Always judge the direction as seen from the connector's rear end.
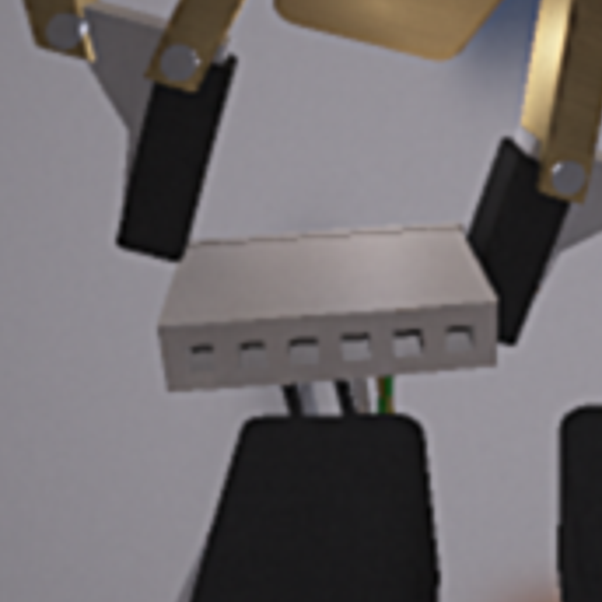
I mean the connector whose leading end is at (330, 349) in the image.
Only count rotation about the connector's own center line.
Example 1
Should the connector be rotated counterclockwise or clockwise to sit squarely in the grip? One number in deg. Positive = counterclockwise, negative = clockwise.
20
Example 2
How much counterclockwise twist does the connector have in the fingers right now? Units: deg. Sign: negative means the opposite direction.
-20
